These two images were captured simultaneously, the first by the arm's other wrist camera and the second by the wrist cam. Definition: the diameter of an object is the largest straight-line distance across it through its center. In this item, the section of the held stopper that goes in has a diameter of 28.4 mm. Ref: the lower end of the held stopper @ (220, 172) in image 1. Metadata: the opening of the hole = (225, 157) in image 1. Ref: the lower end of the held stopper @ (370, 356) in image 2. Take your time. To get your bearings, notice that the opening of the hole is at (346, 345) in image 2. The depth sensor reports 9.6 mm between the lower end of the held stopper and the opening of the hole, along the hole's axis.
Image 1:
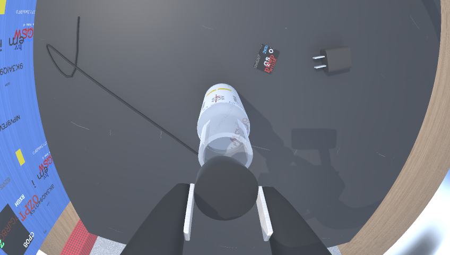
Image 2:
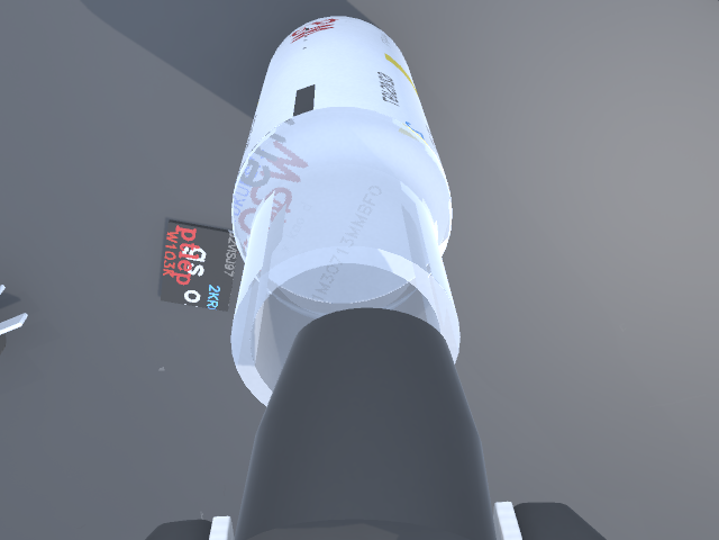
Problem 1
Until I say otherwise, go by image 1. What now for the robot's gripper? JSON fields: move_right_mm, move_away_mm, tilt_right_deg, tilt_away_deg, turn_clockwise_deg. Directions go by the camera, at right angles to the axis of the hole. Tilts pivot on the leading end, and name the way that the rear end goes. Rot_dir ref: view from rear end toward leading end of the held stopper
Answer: {"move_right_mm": 3.9, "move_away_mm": -4.7, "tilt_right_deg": -6, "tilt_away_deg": 18, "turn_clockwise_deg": 0}
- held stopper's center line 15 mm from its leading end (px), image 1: (223, 182)
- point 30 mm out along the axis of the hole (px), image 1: (228, 189)
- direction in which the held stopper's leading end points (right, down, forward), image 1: [-0.14, -0.11, 0.99]
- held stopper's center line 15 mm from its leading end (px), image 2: (367, 456)
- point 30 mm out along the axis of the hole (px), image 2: (350, 498)
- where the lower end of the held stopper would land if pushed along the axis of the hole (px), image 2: (367, 317)
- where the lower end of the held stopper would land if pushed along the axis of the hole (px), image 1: (219, 163)
